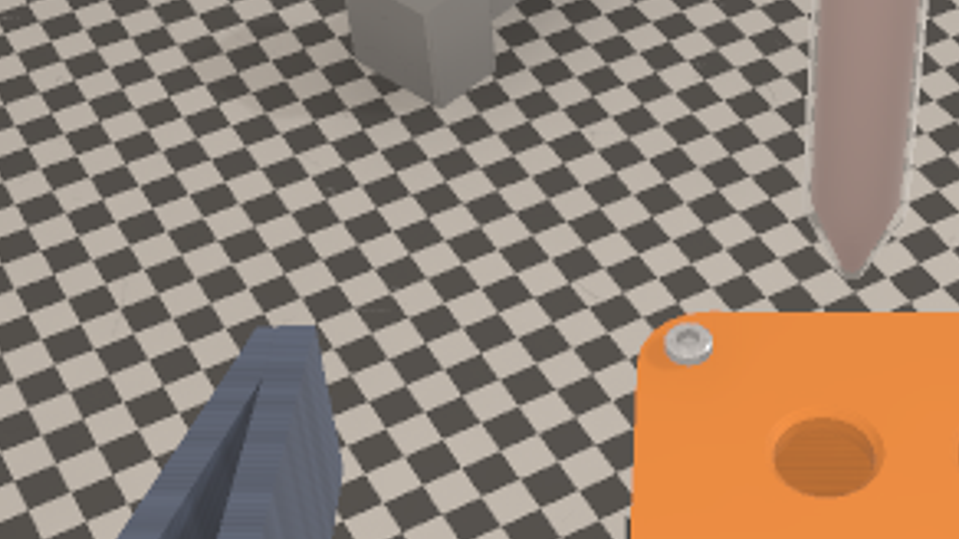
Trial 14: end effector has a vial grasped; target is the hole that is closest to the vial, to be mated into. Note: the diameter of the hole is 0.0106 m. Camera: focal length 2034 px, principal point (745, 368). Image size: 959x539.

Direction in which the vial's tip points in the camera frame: [-0.01, 0.67, 0.74]
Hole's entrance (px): (824, 450)
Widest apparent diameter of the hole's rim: 102 px
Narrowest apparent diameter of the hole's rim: 78 px
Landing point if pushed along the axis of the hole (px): (838, 448)
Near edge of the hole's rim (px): (821, 490)
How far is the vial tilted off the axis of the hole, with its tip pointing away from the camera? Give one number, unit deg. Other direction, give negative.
0
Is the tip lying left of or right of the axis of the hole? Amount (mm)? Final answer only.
Right, 1.4 mm
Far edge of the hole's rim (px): (827, 412)
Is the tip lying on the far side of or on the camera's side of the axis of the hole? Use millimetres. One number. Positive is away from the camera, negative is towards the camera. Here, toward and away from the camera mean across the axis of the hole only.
+0.4
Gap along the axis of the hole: 26.2 mm
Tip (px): (850, 270)
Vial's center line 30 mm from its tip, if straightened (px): (868, 15)
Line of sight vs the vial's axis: 45 degrees
